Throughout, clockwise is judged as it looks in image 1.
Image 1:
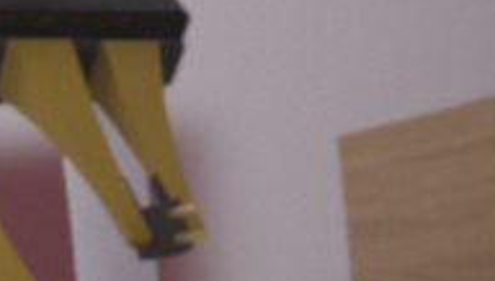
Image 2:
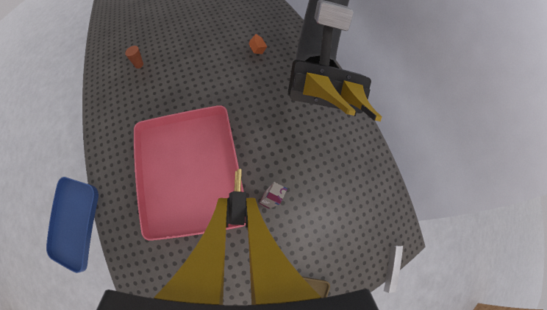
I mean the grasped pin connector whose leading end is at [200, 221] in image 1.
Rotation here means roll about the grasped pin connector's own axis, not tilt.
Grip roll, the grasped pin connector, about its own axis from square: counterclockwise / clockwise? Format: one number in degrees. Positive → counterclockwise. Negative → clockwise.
11
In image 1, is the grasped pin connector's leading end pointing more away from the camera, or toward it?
toward
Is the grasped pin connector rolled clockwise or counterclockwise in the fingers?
counterclockwise
